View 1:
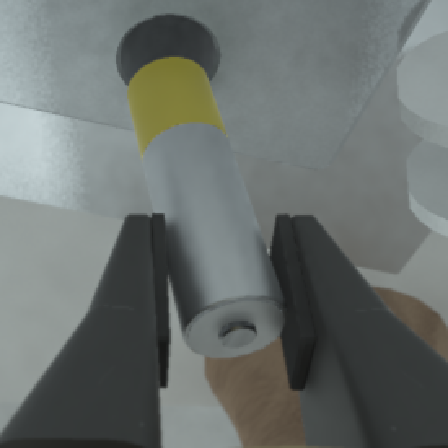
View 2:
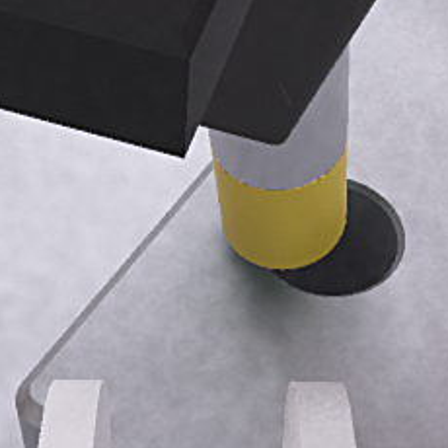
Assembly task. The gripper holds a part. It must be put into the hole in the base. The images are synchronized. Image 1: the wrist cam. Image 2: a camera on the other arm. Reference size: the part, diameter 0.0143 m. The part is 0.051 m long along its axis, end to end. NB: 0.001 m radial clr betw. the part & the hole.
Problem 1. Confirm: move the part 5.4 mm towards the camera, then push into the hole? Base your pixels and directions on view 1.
Not yet. Tilt the part's rear end 8 degrees left and 4 degrees towards the camera, pivoting on its tip. Then make that move, and slide it straight in.

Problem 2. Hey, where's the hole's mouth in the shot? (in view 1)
(167, 59)

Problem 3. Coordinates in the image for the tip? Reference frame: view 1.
(167, 88)

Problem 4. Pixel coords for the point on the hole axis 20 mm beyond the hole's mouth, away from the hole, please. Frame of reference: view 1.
(172, 133)

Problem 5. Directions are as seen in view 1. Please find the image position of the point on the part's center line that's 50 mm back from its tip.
(236, 330)

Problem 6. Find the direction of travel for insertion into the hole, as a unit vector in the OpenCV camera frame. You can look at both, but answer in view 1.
[0.03, -0.68, 0.73]

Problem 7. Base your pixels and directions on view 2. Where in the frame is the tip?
(283, 216)

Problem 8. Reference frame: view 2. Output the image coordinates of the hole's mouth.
(328, 234)

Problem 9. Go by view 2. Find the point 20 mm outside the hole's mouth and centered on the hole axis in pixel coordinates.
(347, 114)

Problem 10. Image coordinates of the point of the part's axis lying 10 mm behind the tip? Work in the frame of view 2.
(280, 168)

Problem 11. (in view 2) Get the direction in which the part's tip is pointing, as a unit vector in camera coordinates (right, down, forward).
[0.11, 0.50, 0.86]

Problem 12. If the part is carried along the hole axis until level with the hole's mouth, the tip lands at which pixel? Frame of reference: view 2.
(282, 223)

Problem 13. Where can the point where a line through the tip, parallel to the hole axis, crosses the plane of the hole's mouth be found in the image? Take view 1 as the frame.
(167, 84)
